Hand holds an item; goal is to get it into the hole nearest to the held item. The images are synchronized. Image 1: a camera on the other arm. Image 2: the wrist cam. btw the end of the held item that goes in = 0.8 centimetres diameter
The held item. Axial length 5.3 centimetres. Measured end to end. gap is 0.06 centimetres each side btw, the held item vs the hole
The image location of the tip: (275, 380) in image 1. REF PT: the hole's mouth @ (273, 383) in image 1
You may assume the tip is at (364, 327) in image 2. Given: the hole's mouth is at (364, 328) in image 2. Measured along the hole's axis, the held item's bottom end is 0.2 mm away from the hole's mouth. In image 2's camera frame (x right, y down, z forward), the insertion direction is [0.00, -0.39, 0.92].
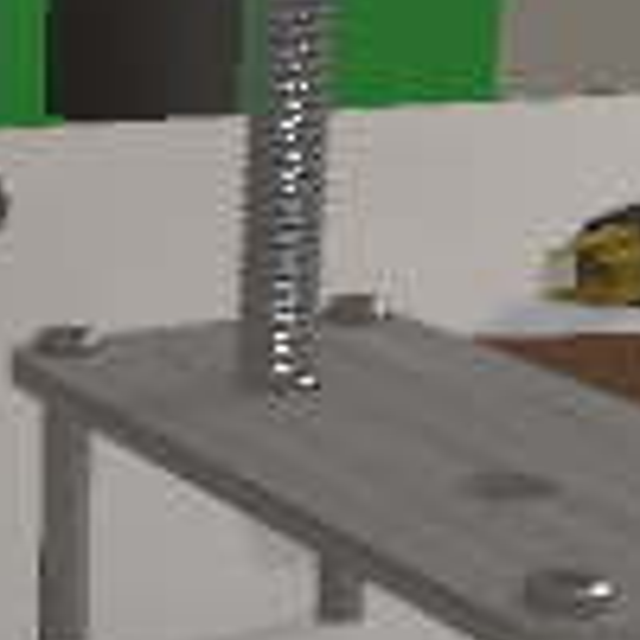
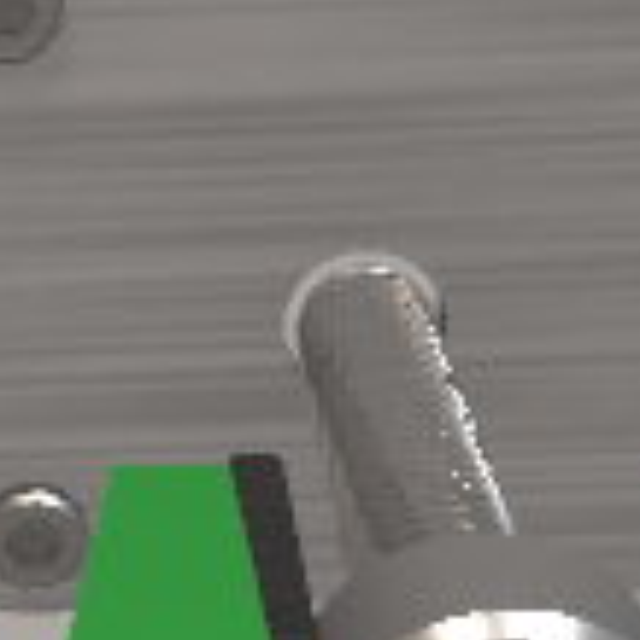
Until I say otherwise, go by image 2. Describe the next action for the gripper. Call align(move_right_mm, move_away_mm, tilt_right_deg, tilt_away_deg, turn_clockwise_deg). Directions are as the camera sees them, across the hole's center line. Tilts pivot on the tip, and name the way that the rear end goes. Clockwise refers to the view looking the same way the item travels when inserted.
align(0.0, 0.1, 0, 1, 0)
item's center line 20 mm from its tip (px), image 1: (285, 161)
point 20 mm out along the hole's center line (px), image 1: (283, 164)
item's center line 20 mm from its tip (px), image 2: (404, 462)
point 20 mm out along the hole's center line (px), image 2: (408, 466)
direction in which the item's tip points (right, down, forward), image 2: [0.01, -0.38, 0.92]
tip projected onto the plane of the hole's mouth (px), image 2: (364, 326)
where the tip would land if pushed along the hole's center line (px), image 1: (274, 382)
